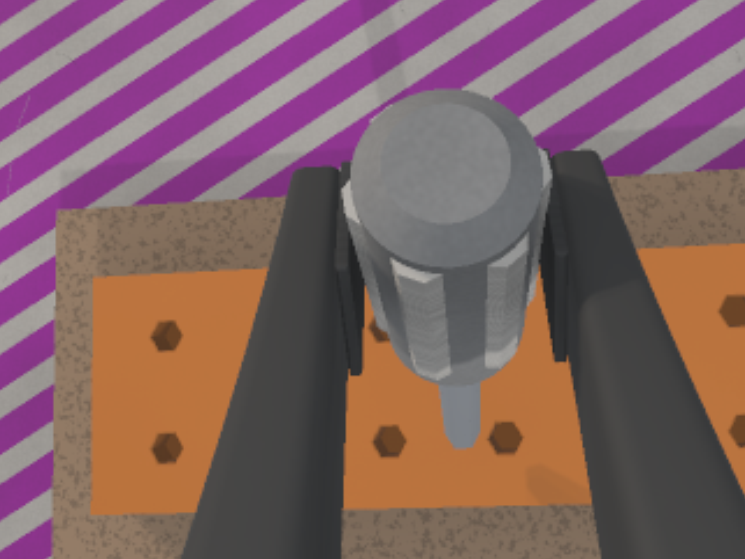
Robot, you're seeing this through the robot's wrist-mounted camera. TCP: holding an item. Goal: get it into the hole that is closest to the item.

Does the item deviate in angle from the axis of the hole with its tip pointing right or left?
Left

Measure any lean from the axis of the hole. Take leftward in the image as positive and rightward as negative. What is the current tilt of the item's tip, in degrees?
7°

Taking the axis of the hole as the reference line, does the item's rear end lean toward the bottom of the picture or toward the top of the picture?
Up

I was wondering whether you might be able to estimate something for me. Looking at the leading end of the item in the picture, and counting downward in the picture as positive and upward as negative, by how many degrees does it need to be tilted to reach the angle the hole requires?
-16°

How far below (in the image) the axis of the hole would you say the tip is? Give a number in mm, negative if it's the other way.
-1.9

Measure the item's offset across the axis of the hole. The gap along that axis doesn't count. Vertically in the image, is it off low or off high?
High
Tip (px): [462, 433]
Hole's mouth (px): [505, 438]
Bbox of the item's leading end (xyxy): [446, 417, 479, 449]
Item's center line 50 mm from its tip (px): [458, 371]

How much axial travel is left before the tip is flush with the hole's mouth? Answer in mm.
Can't tell exactly when looking along the axis: about 0 to 22 mm. A look from the side would help.
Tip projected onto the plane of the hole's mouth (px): [469, 428]
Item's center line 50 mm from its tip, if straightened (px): [415, 469]
